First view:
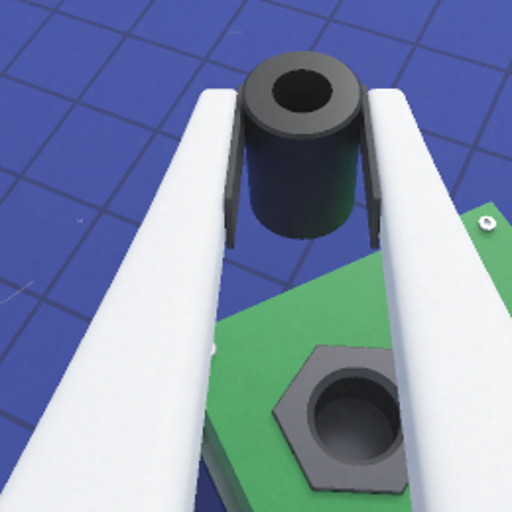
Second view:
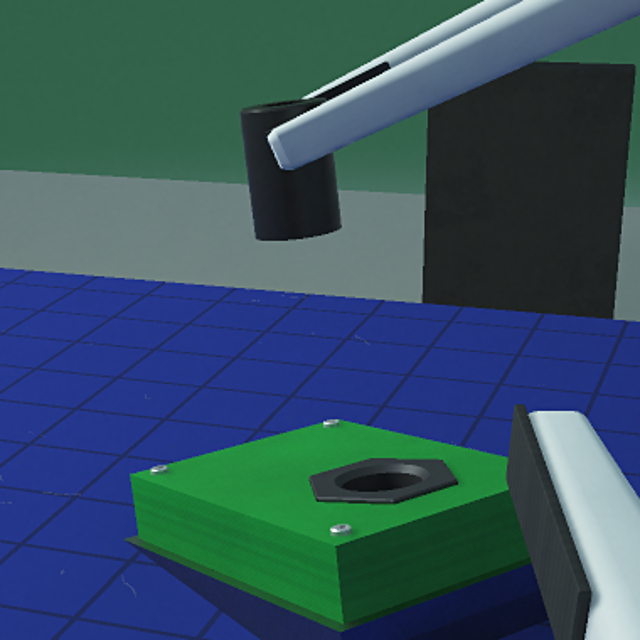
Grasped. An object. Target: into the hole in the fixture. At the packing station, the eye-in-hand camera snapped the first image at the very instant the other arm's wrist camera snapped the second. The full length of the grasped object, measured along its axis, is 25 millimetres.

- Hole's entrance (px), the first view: (357, 414)
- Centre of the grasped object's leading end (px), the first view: (302, 195)
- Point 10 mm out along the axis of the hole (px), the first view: (362, 395)
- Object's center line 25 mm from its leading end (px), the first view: (302, 92)
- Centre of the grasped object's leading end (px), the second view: (298, 232)
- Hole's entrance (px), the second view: (381, 477)
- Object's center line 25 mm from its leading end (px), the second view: (283, 106)
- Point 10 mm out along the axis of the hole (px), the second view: (377, 434)
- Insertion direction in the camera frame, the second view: [0.11, 0.95, 0.30]
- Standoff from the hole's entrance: 5.8 cm
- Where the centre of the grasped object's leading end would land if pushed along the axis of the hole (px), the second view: (326, 503)
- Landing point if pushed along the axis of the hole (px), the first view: (291, 349)
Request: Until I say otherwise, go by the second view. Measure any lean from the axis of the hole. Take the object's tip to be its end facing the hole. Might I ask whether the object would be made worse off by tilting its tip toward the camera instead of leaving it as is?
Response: No
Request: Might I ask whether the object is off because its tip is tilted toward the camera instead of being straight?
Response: No
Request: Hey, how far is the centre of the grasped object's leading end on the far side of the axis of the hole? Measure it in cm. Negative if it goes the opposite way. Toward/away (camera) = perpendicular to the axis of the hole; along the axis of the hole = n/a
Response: -1.6
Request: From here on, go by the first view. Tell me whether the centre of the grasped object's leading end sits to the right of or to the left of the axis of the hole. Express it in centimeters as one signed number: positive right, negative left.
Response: -1.6
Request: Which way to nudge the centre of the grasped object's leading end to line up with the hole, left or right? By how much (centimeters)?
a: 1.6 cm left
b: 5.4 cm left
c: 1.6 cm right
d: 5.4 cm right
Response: c
